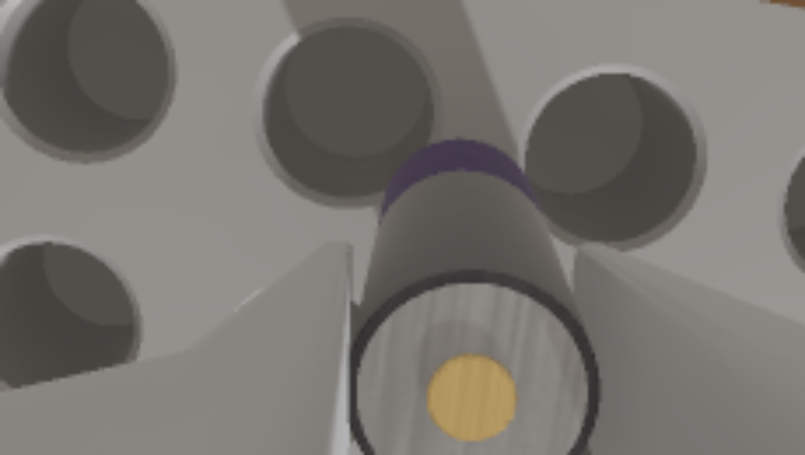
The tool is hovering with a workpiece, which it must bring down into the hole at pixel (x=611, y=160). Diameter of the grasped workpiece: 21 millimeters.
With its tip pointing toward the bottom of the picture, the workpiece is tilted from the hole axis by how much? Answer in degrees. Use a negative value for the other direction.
-1

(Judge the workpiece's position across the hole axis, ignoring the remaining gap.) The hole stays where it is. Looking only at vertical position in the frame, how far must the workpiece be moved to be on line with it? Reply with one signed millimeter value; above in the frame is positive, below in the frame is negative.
+7.2 mm

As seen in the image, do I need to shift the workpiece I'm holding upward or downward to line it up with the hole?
upward

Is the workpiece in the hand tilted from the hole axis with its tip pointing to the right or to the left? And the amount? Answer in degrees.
right, 2°

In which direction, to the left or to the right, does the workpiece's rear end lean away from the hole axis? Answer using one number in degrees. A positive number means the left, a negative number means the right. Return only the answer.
+2

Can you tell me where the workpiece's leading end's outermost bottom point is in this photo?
(458,289)

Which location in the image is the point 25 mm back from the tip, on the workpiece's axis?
(462,260)

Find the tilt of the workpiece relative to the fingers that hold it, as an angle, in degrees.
3°

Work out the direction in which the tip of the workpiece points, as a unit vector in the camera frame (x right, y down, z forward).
[0.05, -0.24, 0.97]

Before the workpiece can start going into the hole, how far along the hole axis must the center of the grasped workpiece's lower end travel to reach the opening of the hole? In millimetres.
Unclear when looking along the axis: about 0 to 18 mm. A side view would help.

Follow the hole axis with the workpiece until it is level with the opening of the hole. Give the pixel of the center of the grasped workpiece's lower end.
(458,212)

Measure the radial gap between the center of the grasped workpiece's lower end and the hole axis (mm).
21.9 mm
